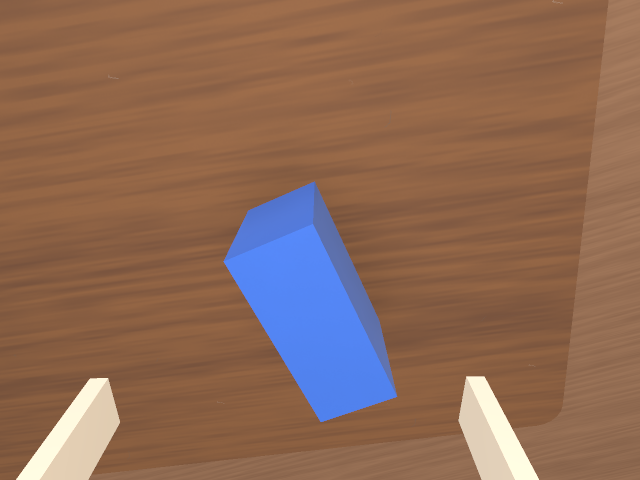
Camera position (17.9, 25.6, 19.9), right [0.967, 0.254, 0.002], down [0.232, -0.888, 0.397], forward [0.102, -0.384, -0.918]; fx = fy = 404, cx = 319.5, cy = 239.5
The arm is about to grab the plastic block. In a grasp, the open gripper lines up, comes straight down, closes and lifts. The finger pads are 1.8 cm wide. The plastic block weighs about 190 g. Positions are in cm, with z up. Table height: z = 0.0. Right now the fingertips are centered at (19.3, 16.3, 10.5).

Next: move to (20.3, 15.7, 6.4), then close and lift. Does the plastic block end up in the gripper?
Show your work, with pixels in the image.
Open fingertips: (186, 340) and (446, 338)
Their height above the table: 6.4 cm
Way in: clear.
Between the pads: nothing. They close 0.4 cm short of it.
Answer: No
